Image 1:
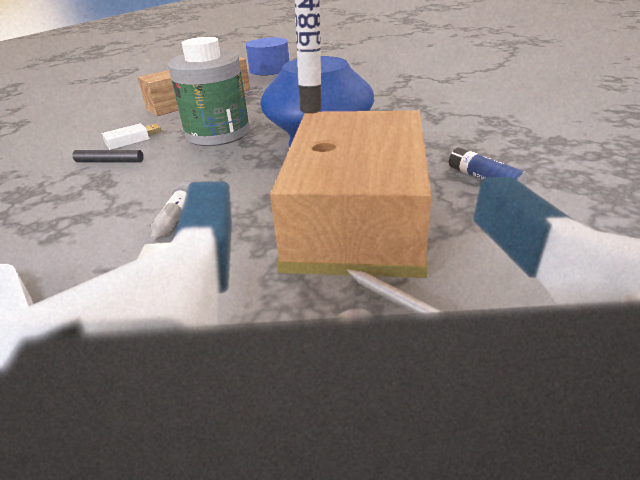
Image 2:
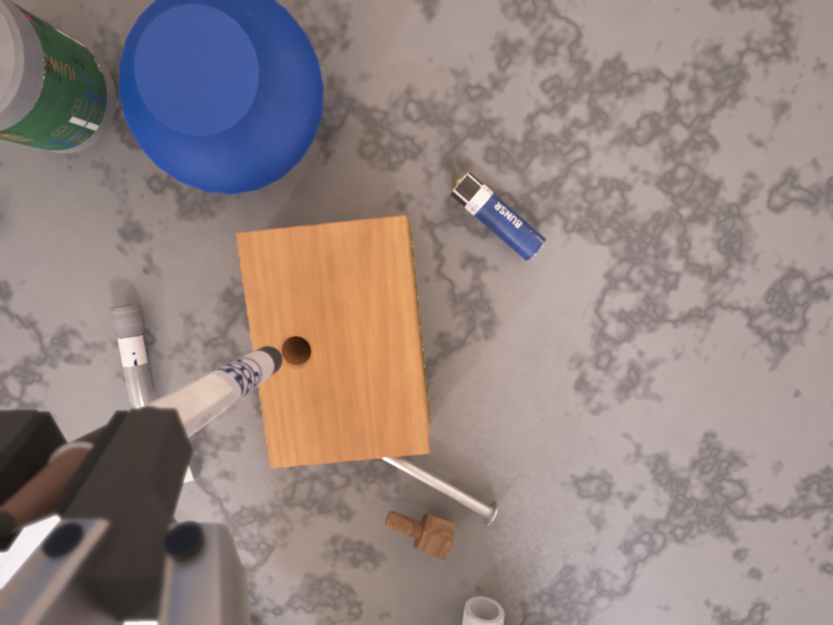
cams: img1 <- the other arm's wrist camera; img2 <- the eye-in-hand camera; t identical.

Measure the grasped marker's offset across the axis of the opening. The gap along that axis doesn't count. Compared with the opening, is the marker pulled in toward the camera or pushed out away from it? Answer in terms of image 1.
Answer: Pushed out

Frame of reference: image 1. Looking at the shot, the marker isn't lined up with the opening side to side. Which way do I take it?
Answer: Right

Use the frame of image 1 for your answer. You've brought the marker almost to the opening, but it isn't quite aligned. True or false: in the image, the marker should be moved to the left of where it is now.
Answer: False

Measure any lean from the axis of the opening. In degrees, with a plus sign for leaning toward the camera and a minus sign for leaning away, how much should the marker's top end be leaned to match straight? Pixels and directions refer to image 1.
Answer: +3°

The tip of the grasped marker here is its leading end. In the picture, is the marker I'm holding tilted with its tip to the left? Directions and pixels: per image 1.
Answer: Yes
